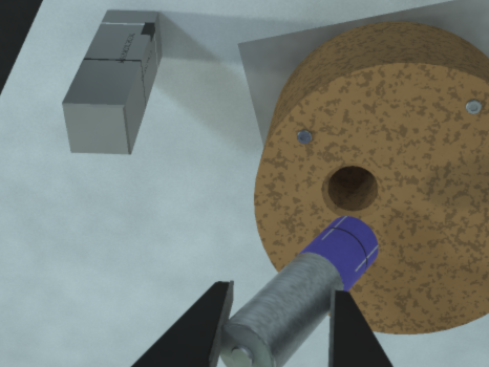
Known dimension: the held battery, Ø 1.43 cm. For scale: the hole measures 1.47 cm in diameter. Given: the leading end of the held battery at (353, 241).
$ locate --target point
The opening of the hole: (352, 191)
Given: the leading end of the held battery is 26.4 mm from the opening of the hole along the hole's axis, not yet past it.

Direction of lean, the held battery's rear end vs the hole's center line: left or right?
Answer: Left
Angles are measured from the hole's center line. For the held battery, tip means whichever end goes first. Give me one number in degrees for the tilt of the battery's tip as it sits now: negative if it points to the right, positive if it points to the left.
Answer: -26°
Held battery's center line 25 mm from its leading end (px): (305, 290)
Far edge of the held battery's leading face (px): (353, 265)
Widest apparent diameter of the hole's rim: 51 px
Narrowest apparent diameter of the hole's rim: 45 px
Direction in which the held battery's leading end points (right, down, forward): [0.52, -0.28, 0.81]
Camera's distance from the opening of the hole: 21.0 cm
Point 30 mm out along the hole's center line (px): (353, 245)
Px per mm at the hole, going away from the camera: 3.1
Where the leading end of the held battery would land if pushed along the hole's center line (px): (352, 193)
